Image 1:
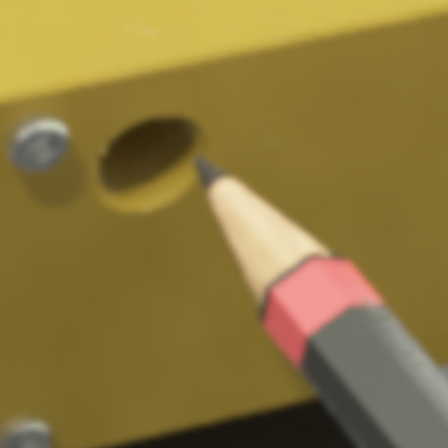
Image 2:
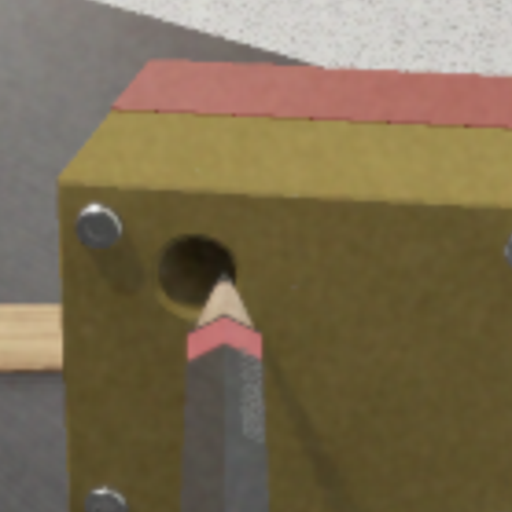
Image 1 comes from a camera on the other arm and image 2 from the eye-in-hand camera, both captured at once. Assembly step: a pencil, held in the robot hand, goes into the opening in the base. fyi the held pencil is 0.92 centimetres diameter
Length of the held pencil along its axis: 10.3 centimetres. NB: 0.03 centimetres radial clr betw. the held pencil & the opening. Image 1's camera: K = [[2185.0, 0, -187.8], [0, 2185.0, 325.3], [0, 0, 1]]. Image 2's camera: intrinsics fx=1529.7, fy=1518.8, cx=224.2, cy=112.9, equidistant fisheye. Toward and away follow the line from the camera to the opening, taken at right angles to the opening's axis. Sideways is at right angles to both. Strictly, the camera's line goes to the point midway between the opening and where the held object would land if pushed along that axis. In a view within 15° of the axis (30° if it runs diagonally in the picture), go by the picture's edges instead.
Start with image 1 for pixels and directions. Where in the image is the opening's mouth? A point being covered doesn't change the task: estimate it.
(150, 164)
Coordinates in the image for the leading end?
(197, 159)
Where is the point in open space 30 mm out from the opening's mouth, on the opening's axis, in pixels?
(284, 381)
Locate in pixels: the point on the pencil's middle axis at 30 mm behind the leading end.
(378, 383)
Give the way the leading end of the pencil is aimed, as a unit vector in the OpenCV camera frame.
[-0.41, -0.68, 0.60]
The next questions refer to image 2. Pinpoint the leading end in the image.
(224, 276)
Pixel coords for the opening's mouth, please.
(196, 277)
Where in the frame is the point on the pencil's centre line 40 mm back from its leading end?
(224, 461)
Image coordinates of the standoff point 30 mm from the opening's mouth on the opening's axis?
(148, 383)
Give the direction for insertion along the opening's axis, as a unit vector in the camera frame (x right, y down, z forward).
[0.15, -0.27, 0.95]
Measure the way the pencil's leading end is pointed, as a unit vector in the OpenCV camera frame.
[0.00, -0.36, 0.93]
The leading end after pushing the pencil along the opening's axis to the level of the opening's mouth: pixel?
(226, 270)
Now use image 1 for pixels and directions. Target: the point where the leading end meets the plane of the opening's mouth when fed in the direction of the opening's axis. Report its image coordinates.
(189, 147)
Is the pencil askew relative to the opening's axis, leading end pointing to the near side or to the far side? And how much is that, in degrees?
near side, 8 deg
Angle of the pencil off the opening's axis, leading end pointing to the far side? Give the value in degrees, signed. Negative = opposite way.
-8
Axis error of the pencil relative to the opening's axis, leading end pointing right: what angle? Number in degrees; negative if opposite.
-5
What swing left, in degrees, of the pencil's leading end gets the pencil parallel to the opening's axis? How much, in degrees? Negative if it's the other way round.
-5
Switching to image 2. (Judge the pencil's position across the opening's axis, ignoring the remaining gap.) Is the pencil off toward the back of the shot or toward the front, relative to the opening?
Toward the front
